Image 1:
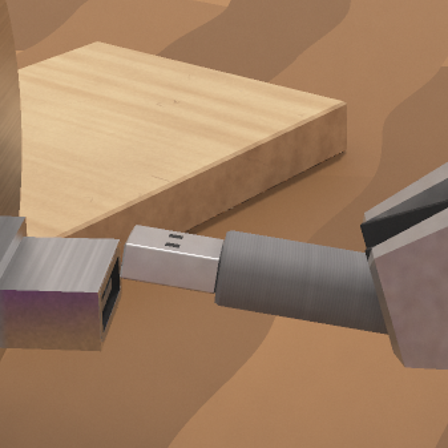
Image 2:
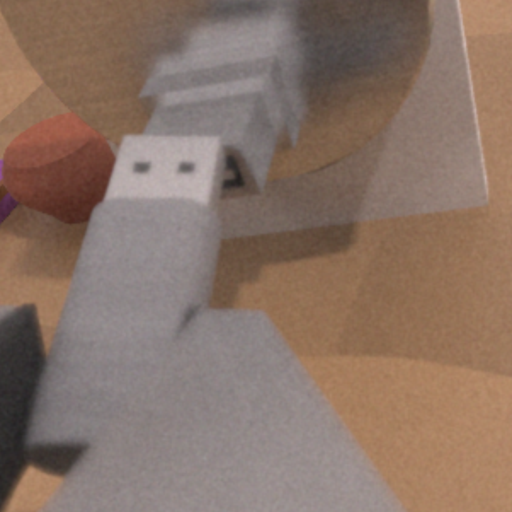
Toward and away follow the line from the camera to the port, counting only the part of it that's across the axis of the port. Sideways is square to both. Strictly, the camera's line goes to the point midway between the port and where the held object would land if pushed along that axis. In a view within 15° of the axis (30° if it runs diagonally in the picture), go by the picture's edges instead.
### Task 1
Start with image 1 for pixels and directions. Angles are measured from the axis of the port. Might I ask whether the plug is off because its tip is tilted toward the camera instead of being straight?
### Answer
Yes

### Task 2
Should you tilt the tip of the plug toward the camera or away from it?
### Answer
away

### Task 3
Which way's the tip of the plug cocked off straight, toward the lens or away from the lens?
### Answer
Toward

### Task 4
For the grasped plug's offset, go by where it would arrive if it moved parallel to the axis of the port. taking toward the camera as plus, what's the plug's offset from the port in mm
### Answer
+2 mm

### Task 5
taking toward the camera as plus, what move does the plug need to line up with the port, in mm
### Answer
-2 mm

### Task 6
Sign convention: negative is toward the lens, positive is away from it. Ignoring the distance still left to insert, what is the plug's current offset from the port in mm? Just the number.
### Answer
-2

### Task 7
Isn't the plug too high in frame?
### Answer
Yes

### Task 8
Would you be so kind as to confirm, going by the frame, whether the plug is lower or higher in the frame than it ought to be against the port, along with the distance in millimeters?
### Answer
Higher, 5 mm

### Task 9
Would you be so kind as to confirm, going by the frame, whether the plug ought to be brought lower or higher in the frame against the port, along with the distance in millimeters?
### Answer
Lower, 5 mm

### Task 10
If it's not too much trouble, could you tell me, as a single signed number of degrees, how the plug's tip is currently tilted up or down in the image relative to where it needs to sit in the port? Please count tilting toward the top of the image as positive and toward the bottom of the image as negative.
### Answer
+8°

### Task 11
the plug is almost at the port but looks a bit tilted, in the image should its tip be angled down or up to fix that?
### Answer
its tip should be angled down.
